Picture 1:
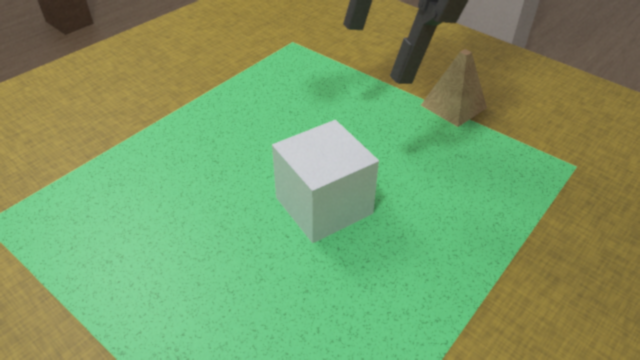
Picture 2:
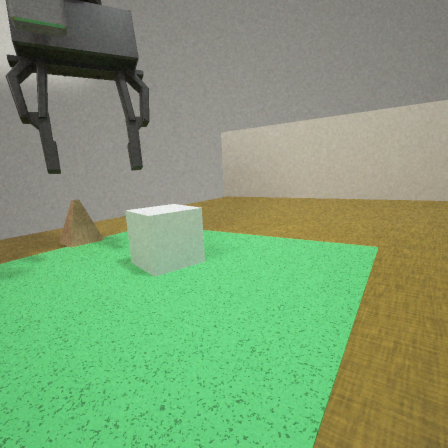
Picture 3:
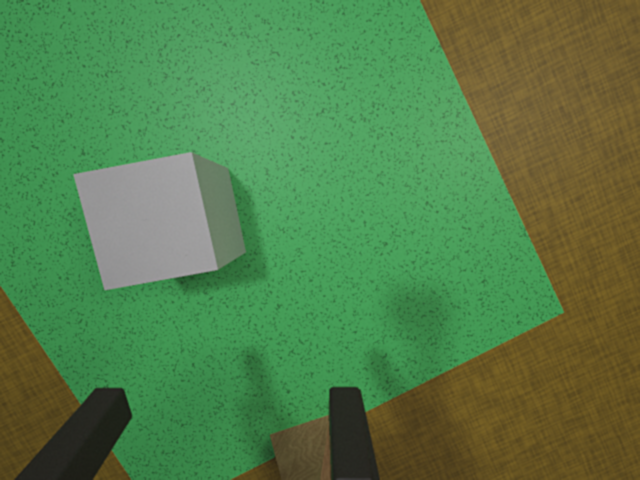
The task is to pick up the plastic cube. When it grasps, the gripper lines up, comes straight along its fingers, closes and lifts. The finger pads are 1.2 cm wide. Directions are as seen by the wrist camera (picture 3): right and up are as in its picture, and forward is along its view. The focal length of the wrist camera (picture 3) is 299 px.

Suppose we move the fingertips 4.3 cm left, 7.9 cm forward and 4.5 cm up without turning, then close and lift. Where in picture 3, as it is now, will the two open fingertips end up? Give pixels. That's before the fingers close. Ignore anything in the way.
[140, 258] and [254, 257]

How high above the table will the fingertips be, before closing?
1.2 cm

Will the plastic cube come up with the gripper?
Yes.

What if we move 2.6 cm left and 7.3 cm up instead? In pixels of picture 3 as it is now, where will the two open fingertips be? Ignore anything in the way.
[55, 191] and [255, 191]

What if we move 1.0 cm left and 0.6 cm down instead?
[101, 418] and [300, 418]
